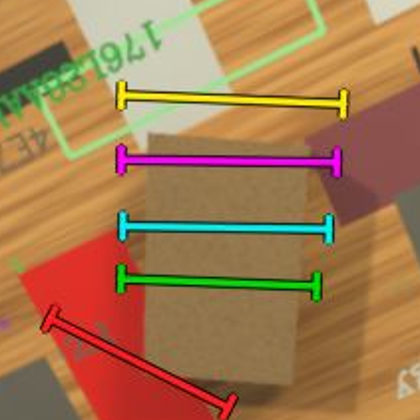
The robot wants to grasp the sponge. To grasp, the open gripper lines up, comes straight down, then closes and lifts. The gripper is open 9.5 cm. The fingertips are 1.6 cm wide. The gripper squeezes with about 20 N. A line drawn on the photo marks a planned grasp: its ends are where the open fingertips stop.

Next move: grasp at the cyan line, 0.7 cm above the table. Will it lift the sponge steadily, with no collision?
Yes.
